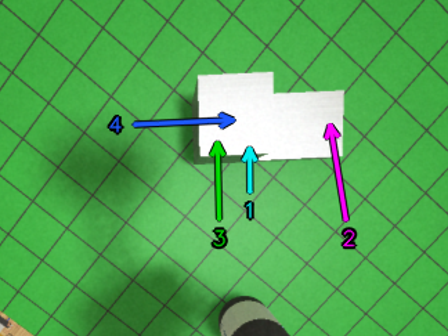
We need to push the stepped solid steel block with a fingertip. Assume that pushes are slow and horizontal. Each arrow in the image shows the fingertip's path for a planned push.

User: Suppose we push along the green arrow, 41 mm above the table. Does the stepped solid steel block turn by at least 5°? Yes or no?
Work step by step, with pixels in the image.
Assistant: The push goes from (219, 219) to (217, 143).
In the image, it goes mostly up.
The center of mass is at (247, 126). Projected to the push's height, it's at (252, 121).
The push's line passes left of the center of mass.
Pushing up, left of the center of mass, turns it clockwise.
Answer: Yes
